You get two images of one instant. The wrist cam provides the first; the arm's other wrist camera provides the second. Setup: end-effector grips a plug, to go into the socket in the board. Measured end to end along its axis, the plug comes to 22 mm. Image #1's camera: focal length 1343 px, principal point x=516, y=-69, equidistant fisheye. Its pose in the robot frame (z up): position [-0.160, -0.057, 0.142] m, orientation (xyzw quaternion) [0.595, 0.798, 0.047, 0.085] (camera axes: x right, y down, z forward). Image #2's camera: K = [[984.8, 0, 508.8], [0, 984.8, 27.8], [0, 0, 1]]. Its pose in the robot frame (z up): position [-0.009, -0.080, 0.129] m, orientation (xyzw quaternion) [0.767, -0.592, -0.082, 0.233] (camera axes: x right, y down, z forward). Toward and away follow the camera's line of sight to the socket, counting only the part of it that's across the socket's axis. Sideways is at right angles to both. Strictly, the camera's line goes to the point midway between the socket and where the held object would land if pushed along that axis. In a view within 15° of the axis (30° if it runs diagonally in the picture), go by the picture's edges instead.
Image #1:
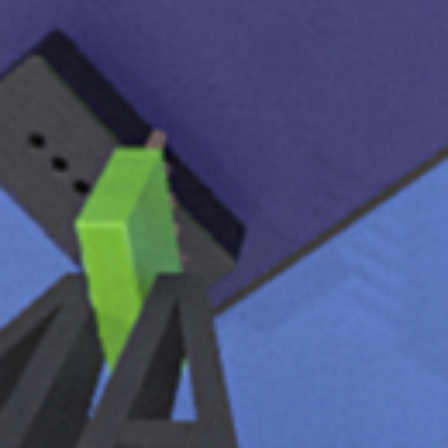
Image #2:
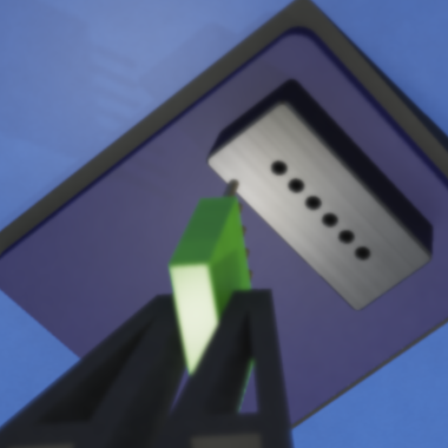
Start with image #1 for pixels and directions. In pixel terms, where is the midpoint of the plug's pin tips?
x=170, y=213
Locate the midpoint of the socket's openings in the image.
x=92, y=200
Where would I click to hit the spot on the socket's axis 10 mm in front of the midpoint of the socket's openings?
x=67, y=247
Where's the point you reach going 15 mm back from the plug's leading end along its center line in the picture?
x=138, y=290
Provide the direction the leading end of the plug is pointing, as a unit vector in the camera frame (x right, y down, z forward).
[-0.03, -0.29, 0.96]
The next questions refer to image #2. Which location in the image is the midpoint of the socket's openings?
x=321, y=211
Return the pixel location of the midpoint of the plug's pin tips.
x=242, y=240
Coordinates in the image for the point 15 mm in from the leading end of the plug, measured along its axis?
x=217, y=308
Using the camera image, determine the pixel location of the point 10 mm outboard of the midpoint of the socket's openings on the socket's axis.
x=311, y=251
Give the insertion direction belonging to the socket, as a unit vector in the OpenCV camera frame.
[-0.05, -0.34, 0.94]
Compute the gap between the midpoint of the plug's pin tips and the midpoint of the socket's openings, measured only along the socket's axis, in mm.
4.8
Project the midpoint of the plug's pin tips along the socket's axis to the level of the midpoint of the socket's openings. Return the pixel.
x=249, y=222
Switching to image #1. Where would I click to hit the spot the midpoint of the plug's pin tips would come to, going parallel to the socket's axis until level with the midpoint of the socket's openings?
x=179, y=191
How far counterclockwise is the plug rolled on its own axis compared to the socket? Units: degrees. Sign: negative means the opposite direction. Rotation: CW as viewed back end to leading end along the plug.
-35
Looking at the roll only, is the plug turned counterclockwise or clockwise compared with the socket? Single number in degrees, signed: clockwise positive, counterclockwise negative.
35
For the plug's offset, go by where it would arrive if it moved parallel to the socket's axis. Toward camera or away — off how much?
6.0 mm toward the camera.
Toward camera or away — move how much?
6.0 mm away from the camera.
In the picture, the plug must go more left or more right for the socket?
More left
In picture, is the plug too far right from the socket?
Yes
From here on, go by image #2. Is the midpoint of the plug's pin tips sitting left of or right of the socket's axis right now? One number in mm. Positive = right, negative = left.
-9.0
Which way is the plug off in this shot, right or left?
It's off to the left.
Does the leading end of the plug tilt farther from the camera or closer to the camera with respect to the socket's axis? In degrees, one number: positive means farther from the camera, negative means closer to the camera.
-1
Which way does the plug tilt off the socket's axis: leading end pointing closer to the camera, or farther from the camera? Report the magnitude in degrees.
1° closer
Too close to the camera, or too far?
Too far.
